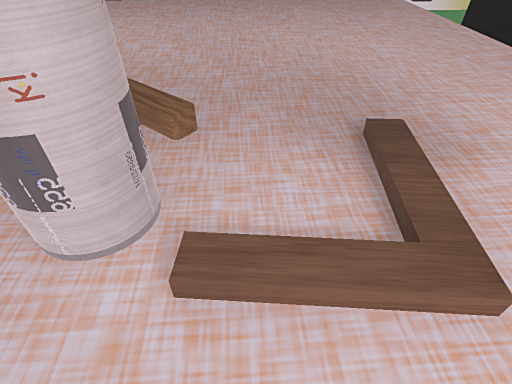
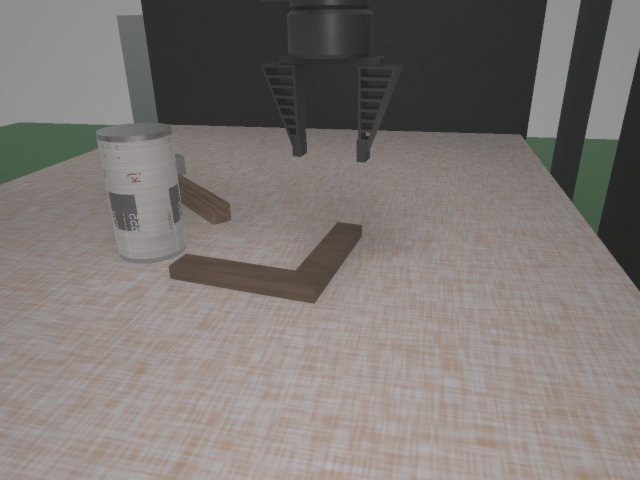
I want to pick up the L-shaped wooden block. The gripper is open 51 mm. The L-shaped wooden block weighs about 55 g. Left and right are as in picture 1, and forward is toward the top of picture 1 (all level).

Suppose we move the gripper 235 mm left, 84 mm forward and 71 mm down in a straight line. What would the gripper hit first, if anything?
Nothing
